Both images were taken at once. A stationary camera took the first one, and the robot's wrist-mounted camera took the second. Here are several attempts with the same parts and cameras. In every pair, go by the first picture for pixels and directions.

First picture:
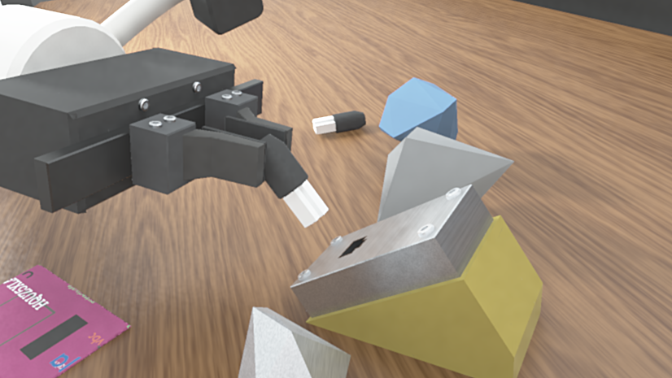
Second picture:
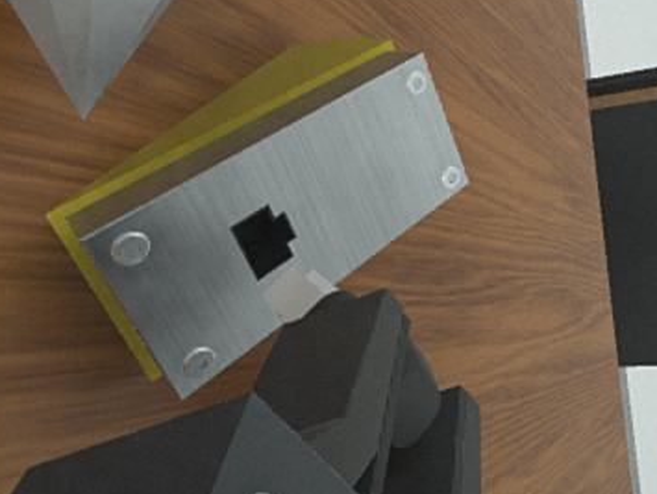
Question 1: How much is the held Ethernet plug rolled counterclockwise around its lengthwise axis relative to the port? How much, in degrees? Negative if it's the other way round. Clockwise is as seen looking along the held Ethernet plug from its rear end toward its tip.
11.2
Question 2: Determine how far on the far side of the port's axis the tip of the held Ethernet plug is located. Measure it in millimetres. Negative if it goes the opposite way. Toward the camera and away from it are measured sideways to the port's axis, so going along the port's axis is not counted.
-1
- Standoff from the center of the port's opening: 18 mm

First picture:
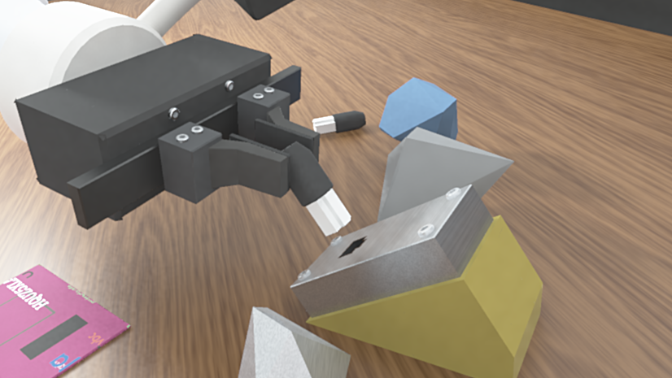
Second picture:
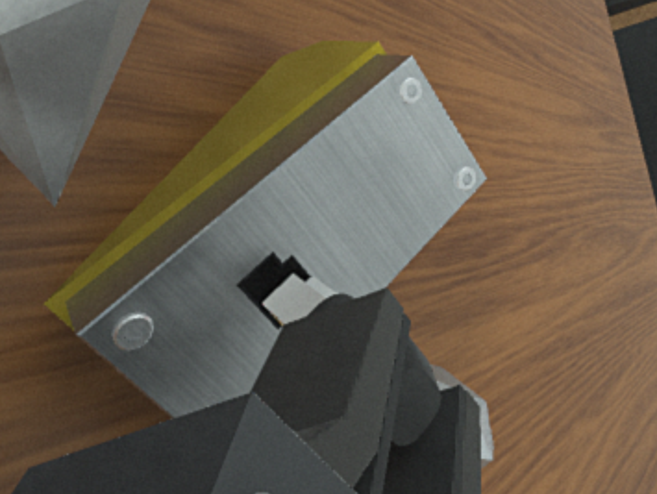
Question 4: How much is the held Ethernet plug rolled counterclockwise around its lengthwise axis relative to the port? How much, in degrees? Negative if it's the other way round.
0.0
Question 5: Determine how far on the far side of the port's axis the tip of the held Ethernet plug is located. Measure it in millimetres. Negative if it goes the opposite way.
0
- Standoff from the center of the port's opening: 10 mm
